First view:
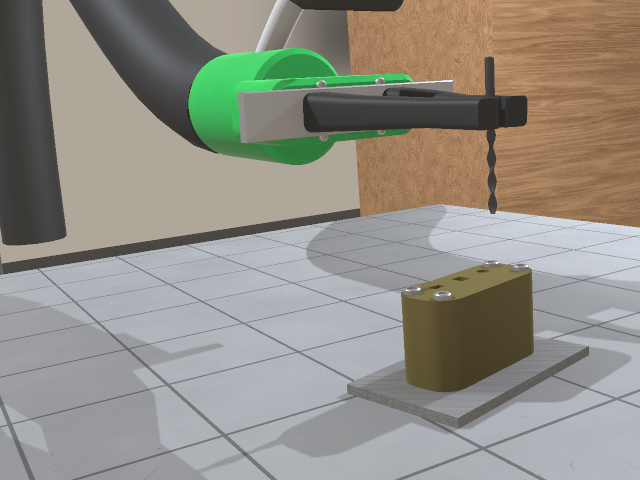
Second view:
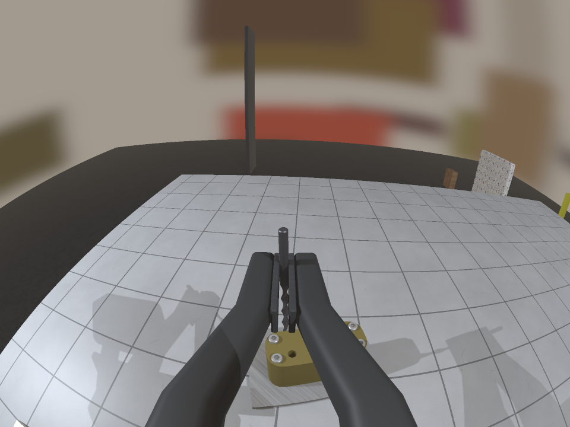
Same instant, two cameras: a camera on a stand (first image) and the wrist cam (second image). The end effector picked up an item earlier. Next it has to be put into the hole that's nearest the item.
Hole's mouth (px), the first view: (482, 271)
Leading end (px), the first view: (492, 213)
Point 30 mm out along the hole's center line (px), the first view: (479, 194)
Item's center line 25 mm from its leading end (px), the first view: (491, 147)
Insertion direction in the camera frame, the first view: [0.07, 0.98, 0.17]
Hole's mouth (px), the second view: (292, 353)
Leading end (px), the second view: (285, 328)
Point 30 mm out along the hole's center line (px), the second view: (294, 323)
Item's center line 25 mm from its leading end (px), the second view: (284, 296)
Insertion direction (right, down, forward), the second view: [-0.01, 0.89, 0.47]
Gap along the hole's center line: 22.1 mm
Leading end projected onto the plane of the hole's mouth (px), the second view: (284, 350)
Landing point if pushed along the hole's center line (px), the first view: (494, 270)

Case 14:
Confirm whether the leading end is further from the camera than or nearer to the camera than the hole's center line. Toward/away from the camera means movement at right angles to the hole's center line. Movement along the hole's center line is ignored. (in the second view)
Further

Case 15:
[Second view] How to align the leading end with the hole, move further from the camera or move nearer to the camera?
Nearer

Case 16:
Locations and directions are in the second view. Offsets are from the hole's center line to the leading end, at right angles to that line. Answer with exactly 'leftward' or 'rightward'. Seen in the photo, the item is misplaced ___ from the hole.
leftward

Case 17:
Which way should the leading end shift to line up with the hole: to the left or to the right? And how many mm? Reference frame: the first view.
4.5 mm left

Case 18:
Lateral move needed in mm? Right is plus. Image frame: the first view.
-4.5 mm
